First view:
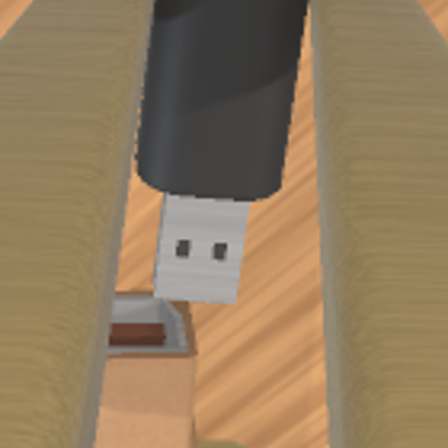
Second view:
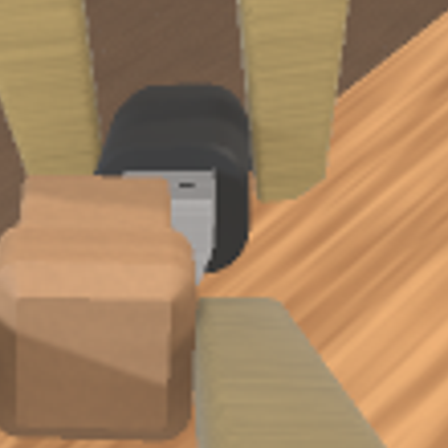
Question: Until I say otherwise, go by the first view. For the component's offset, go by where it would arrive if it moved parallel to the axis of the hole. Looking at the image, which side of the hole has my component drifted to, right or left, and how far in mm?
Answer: Right, 5.6 mm
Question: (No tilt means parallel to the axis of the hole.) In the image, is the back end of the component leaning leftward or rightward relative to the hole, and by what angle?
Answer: Rightward, 3°
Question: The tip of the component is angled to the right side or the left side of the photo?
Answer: It is angled to the left side.
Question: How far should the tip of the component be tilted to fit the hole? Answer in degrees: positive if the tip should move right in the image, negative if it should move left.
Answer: +3°
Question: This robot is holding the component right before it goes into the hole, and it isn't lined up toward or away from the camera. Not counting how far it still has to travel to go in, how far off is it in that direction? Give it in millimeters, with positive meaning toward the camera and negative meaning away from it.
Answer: -2.2 mm
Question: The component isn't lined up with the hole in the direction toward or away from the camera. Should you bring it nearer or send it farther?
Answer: Nearer
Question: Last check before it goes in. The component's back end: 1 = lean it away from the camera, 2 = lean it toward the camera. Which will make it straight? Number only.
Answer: 2
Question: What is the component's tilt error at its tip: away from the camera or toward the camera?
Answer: The tip is off by 8° toward the camera.
